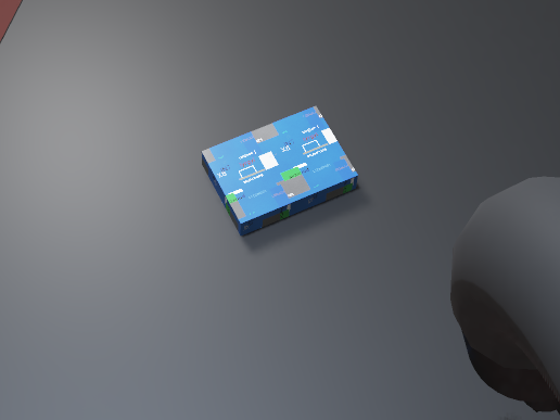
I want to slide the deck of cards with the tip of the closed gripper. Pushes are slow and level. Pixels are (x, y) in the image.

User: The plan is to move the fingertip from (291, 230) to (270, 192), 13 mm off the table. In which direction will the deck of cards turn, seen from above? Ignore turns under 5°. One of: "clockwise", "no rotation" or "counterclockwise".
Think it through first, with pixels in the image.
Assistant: In the image, it goes mostly up.
The center of mass is at (278, 169).
The push's line passes left of the center of mass.
Pushing up, left of the center of mass, turns it clockwise.
Answer: clockwise
